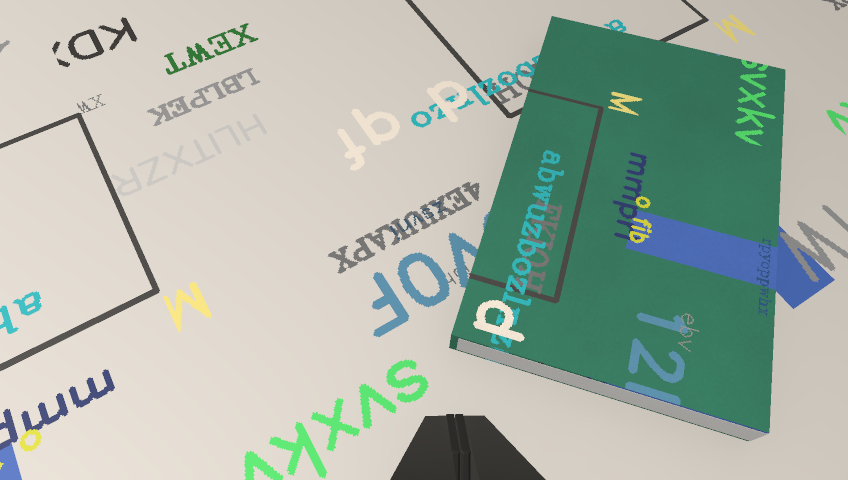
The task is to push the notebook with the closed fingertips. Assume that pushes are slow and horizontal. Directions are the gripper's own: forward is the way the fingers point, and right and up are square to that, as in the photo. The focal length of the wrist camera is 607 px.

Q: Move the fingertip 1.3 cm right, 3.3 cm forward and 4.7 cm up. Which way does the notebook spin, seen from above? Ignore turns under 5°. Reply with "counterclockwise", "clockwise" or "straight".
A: clockwise

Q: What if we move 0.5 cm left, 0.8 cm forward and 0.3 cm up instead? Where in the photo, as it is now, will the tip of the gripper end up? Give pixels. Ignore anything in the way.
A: (434, 405)

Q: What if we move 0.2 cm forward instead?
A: (454, 426)

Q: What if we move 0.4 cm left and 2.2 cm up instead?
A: (440, 341)
